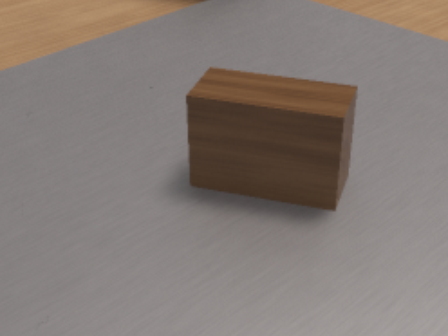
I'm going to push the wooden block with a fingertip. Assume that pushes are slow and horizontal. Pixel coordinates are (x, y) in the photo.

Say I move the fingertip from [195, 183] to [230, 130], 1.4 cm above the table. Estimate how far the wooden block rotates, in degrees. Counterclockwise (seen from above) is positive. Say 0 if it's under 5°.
-46
